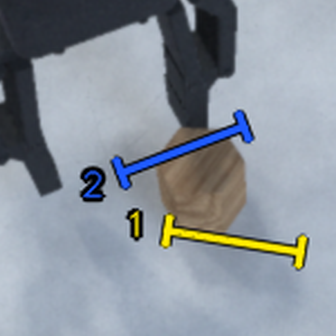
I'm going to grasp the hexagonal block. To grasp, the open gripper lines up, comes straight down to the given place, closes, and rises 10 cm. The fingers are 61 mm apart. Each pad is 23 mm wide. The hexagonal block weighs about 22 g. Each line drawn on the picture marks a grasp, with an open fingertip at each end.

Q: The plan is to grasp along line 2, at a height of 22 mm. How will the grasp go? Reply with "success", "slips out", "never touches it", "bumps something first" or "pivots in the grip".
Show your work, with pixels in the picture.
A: Open fingertips: (121, 172) and (243, 126)
Way in: clear.
The fingers overlap it by 13 mm from their tips.
Width at the pads: 34 mm
Once gripped, the pads press on it head-on.
Weight: about 22 g
Center of mass: (202, 182), 13 mm horizontally from the middle of where it's gripped
The pads can hold that.
Answer: success
